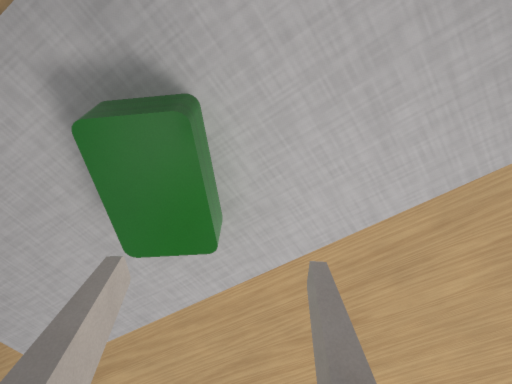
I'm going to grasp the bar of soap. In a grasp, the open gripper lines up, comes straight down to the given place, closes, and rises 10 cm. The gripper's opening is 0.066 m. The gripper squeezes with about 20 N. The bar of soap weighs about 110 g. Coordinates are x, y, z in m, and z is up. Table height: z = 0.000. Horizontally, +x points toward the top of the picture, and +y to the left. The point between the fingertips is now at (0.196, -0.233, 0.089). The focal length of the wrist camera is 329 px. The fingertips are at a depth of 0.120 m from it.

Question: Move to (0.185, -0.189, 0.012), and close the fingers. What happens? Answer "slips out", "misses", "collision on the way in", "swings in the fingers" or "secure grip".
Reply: secure grip

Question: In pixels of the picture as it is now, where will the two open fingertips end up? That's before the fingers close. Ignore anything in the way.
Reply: (103, 180) and (216, 182)

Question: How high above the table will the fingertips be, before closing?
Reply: 0.012 m

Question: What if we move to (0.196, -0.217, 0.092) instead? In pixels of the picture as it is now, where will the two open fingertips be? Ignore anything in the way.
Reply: (79, 271) and (263, 276)

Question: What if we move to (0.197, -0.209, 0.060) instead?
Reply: (96, 215) and (246, 218)
